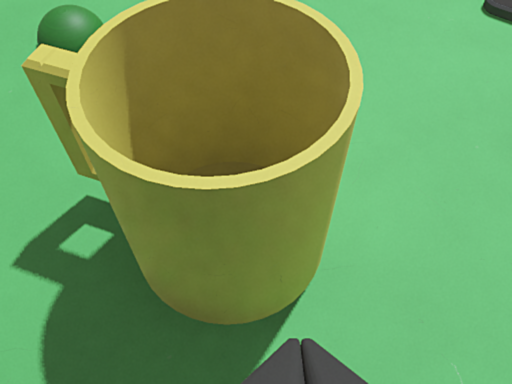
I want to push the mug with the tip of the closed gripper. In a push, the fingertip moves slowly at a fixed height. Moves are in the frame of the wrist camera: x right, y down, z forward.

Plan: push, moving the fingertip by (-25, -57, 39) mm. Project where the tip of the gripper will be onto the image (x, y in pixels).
(213, 147)

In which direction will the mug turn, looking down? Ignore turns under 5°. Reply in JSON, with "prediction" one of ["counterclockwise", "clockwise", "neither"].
{"prediction": "neither"}
